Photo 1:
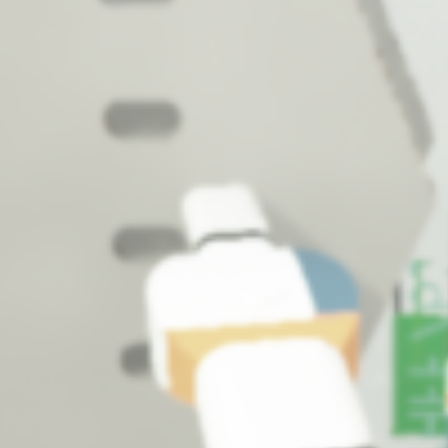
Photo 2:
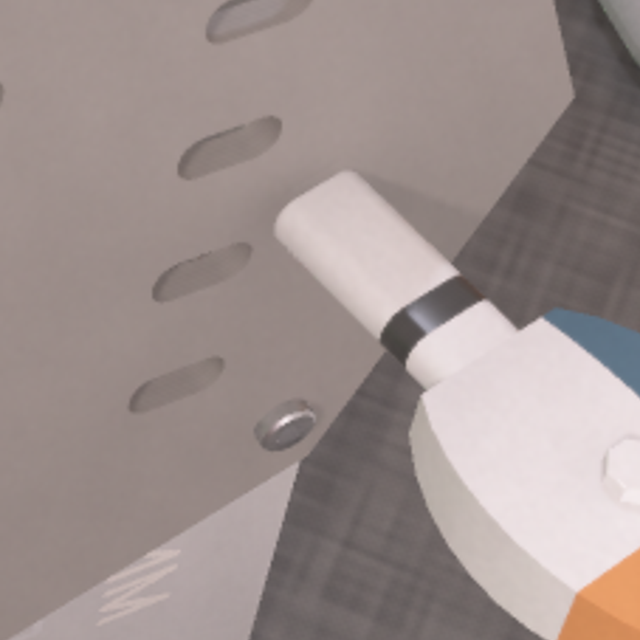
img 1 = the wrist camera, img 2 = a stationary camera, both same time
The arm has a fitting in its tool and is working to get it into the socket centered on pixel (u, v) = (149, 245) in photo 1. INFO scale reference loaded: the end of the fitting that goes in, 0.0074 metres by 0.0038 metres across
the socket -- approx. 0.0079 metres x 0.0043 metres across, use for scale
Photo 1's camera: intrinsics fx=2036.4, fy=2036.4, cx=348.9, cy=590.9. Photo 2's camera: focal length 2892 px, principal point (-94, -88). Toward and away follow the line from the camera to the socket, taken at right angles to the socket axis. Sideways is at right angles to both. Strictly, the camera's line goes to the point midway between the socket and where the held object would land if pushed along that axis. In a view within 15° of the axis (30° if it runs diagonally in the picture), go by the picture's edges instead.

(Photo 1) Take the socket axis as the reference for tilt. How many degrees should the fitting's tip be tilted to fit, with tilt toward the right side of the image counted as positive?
10.4°
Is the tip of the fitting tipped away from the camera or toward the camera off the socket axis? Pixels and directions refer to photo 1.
Away
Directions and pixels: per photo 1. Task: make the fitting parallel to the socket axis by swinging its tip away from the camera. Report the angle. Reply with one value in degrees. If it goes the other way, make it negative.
-2.8
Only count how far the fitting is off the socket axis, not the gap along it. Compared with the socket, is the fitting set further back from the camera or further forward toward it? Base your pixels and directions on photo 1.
Further forward
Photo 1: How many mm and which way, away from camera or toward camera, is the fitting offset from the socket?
6.6 mm toward the camera.
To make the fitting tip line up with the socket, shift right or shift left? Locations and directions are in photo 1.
Left
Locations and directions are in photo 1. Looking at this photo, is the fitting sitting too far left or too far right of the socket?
It's sitting too far right.
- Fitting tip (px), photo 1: (220, 204)
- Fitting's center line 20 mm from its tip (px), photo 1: (244, 289)
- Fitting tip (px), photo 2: (313, 202)
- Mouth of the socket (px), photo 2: (202, 272)
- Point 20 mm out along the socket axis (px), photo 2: (353, 503)
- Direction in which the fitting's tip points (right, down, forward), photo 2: [-0.59, -0.61, 0.53]
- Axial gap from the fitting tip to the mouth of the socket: 0.8 mm
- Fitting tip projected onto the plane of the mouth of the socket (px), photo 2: (307, 193)
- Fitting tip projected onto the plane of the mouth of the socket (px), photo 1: (220, 201)
